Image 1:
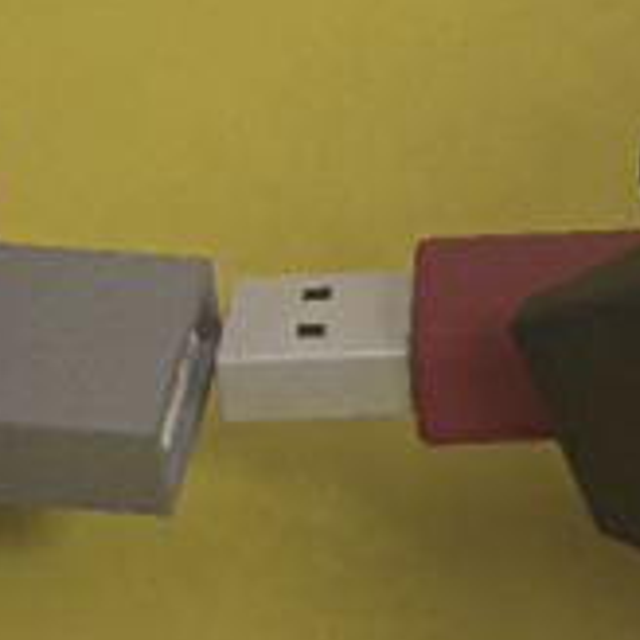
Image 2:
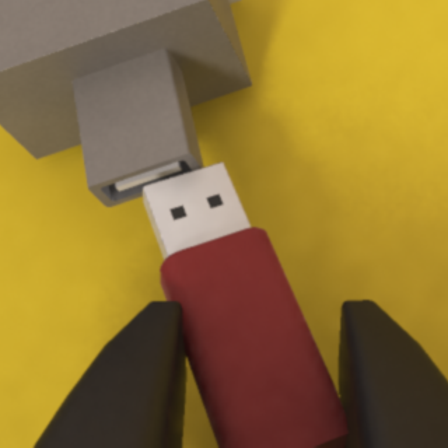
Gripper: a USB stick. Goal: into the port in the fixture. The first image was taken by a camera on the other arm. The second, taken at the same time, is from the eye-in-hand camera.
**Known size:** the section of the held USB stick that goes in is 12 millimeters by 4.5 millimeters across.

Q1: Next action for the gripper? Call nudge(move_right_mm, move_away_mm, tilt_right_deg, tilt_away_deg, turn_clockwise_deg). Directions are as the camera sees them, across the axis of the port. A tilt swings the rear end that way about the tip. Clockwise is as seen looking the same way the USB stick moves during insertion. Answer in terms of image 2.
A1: nudge(-4.9, -0.3, -8, 3, -19)

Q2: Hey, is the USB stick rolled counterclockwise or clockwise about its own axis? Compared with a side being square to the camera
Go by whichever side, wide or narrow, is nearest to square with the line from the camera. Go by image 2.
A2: Clockwise
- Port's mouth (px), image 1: (190, 385)
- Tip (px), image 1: (226, 348)
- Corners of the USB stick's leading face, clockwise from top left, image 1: (232, 276), (238, 338), (220, 424), (213, 359)
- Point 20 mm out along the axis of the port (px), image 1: (513, 409)
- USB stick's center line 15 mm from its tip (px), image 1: (464, 338)
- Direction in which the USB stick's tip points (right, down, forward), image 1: [-1.00, 0.04, -0.01]
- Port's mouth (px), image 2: (147, 181)
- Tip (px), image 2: (183, 181)
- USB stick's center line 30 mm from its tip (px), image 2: (262, 380)
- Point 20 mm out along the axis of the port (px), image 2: (173, 317)
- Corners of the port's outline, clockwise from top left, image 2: (99, 188), (184, 159), (195, 174), (112, 202)
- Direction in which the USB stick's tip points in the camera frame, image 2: [-0.37, -0.72, 0.58]
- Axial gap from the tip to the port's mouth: 1.1 mm
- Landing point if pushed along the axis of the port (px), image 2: (181, 174)
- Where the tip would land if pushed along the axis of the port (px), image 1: (210, 347)

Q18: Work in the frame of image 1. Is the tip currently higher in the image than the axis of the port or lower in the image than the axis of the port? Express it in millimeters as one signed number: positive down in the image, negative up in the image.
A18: -2.4

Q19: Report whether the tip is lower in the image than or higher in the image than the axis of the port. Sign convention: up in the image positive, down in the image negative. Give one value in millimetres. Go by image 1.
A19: 2.4
